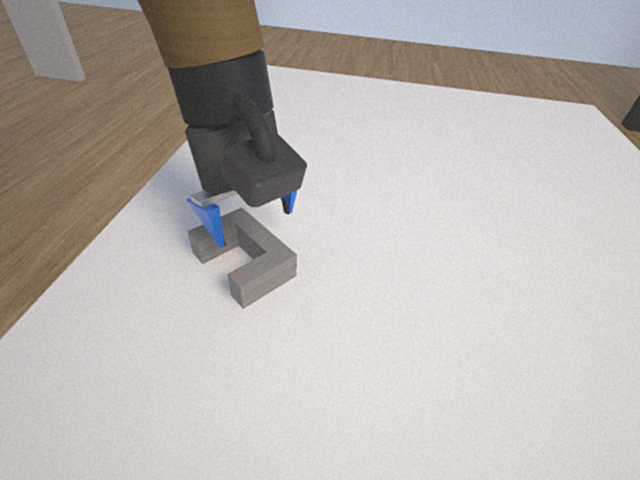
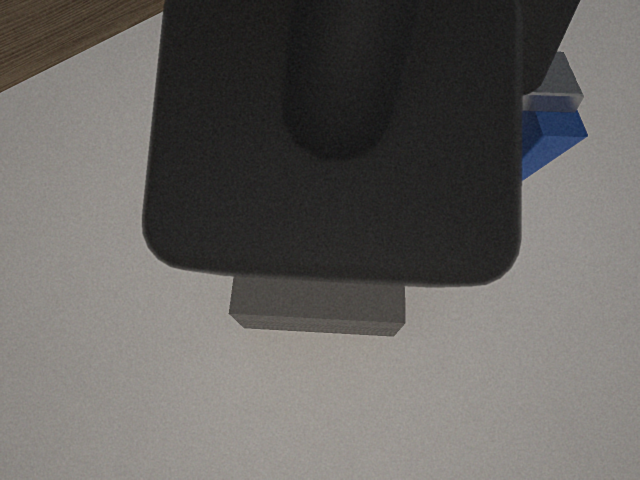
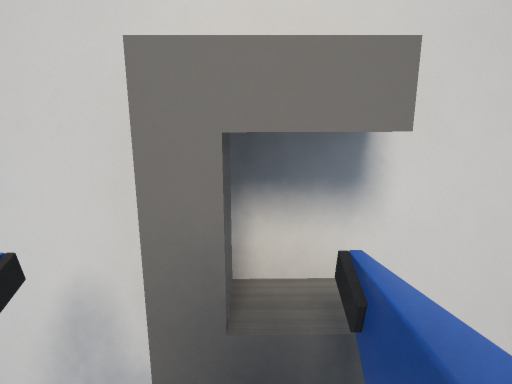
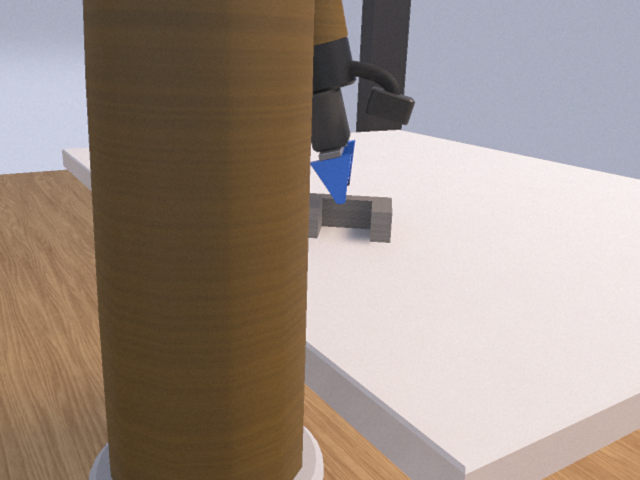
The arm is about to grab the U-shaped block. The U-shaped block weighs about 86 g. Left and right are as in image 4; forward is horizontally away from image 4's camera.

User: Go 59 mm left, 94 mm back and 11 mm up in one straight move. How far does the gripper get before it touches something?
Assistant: All the way
